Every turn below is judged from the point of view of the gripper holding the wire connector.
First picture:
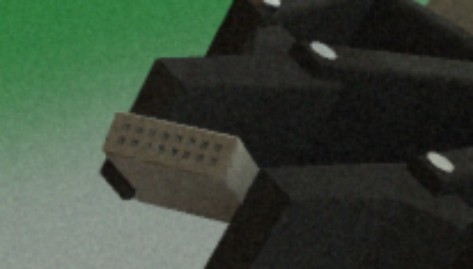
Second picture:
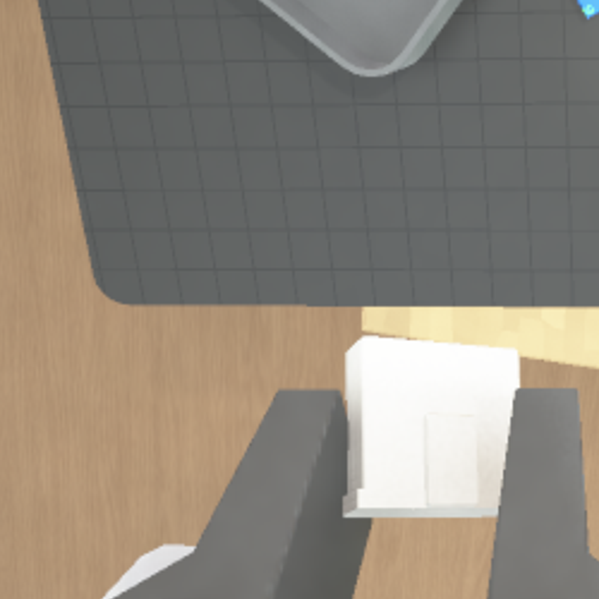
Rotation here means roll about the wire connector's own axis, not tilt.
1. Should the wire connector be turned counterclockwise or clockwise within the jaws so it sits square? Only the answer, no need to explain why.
Counterclockwise

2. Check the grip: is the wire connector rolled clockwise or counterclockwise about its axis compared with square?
Clockwise
